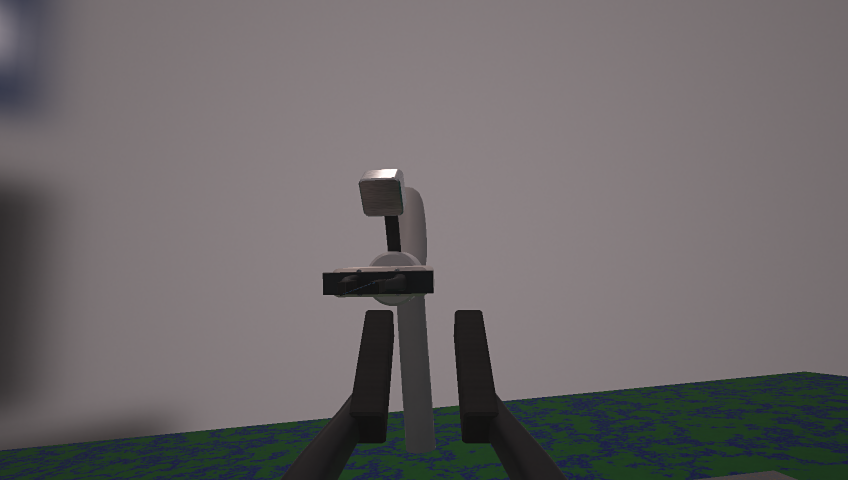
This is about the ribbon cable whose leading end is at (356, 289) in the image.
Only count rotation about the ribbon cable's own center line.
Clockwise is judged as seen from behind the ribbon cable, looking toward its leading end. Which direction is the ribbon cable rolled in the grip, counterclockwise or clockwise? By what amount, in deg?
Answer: 19 degrees clockwise

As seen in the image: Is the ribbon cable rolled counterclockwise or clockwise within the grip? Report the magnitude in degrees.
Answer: 19 degrees counterclockwise

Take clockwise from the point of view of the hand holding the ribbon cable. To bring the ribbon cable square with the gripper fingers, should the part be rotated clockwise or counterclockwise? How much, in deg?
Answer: 19 degrees counterclockwise
